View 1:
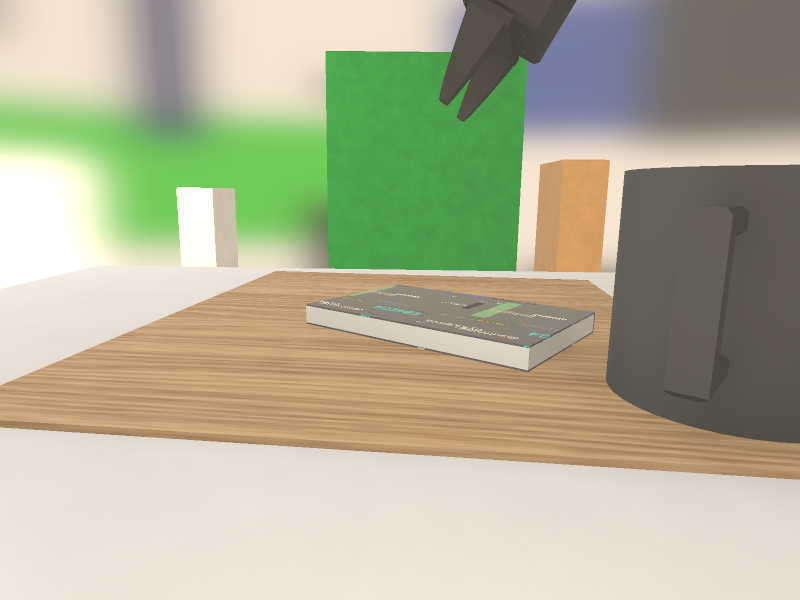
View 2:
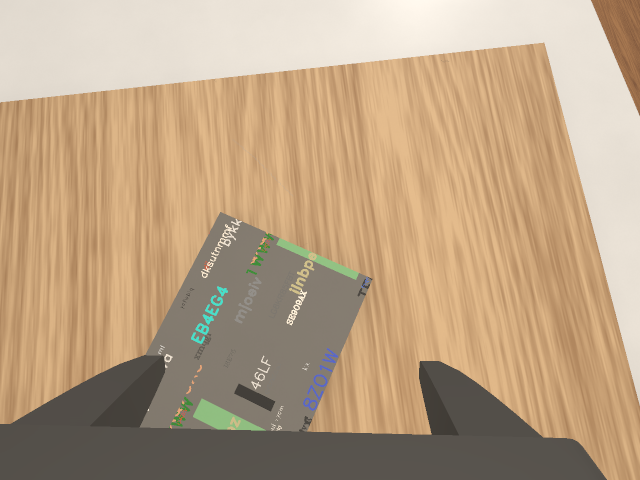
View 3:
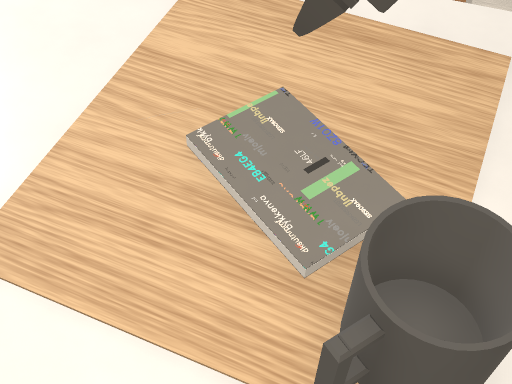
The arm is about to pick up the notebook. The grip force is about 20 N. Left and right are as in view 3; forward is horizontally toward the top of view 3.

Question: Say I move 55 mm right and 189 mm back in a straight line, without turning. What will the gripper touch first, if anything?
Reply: Nothing
